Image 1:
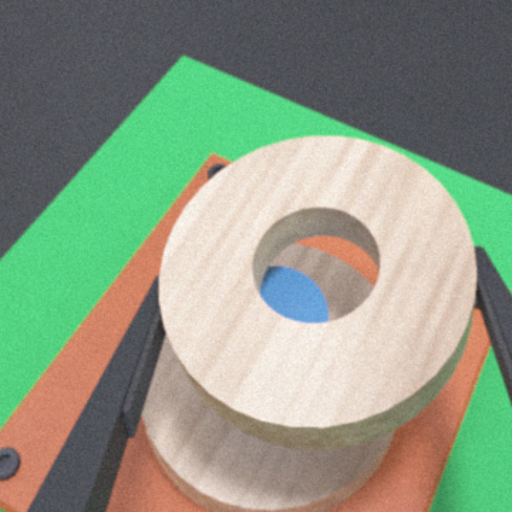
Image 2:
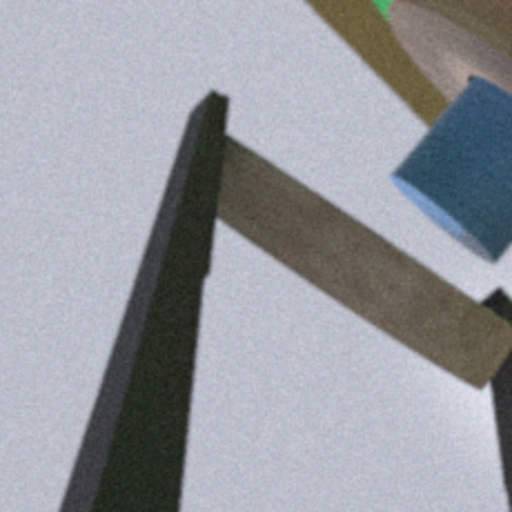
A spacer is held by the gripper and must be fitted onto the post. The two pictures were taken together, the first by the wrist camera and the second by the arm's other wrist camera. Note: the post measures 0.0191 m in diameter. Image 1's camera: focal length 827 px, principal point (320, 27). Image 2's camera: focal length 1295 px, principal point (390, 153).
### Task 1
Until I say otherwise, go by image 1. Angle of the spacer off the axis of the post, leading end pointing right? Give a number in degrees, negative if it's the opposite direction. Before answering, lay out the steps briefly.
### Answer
Leading end at (320, 290)
10 mm back along its center line: (315, 259)
If it were straight, that would be at (323, 259)
The difference has a component of 8.0 px left
At about 6.35 px/mm, that's 8.0 / 6.35 = 1.3 mm
Its tail end leans asin(1.3 / 10) = 7° that way, so its leading end points right
Answer: 7
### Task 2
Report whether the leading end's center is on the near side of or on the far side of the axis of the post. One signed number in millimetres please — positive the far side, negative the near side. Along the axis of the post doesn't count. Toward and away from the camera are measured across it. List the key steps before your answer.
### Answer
Image 1: leading end at (320, 290), post at (273, 315)
Image 2: leading end at (366, 228), post at (442, 220)
Let g be the gap along the axis, d the offset away from image 1's camera, and s the offset to the right in image 1
s ≈ 7.8 mm
In image 1 it looks 3.9 mm out along the axis: 0.44 g + 0.89 d - 0.05 s = 3.9
In image 2 it looks 7.5 mm out along the axis: 0.99 g + 0.09 d - 0.06 s = 7.5
Solving: g = 8.0 mm, d = 0.9 mm
Answer: 0.9
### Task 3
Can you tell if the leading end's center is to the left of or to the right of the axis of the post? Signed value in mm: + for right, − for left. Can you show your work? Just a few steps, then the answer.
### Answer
Leading end at (320, 290), post at (273, 315)
Gap along the axis ≈ 7.9 mm
Pushed straight on, it lands at (318, 312)
Its miss has a component of 45.3 px right
Scale that way ≈ 5.81 px/mm
Offset = 45.3 / 5.81 = 7.8 mm
Answer: 7.8
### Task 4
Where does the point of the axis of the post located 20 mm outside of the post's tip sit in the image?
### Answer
(273, 255)
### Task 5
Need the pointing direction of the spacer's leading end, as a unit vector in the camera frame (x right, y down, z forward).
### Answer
[0.08, 0.71, 0.70]
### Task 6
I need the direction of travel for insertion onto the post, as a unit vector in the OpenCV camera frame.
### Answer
[-0.04, 0.71, 0.70]
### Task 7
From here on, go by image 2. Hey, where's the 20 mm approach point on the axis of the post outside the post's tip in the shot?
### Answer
(348, 331)
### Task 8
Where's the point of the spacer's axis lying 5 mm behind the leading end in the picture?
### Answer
(345, 259)
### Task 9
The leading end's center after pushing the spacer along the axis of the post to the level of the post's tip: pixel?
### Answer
(403, 184)
